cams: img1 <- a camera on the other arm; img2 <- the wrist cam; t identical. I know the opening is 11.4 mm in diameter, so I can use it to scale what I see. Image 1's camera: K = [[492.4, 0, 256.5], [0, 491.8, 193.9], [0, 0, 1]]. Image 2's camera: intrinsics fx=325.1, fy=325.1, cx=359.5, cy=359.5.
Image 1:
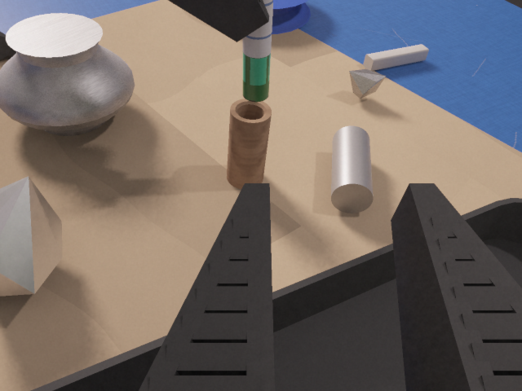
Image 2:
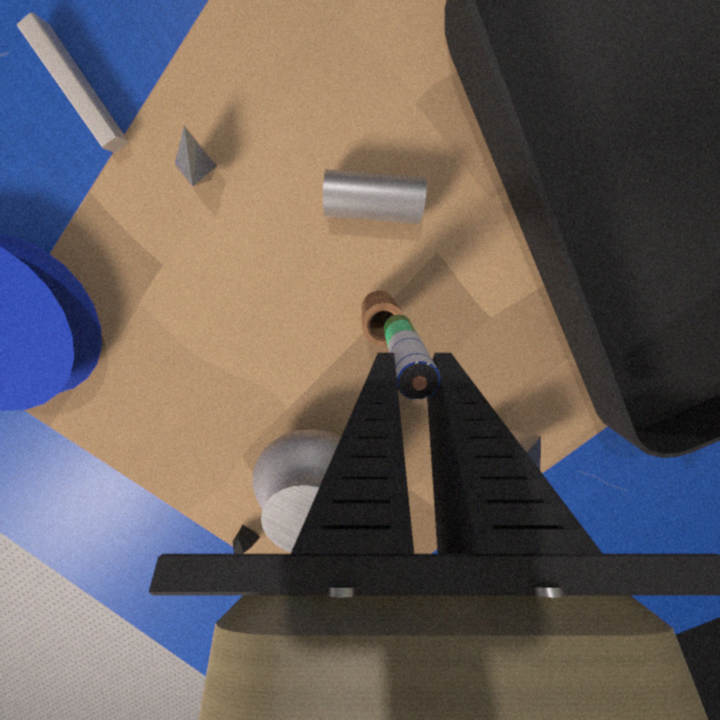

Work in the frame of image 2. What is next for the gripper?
Tilt the gripped battery's rear end 3.4° toward the top of the picture, pivoting on its tip. Shift the gripped battery 4 mm left and 1 mm toward the bottom of the picture. Then slide it straight in.
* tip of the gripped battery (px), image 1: (255, 95)
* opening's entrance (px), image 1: (250, 110)
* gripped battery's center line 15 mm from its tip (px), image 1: (256, 61)
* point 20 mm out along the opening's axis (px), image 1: (254, 68)
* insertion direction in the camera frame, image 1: [-0.08, 0.71, 0.70]
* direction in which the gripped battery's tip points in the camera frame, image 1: [-0.02, 0.71, 0.71]
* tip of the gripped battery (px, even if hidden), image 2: (398, 328)
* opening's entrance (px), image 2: (383, 325)
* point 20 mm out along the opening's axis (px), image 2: (388, 338)
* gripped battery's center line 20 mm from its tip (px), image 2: (405, 347)
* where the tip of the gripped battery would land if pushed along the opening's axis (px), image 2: (395, 321)
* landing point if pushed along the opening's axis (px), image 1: (253, 116)
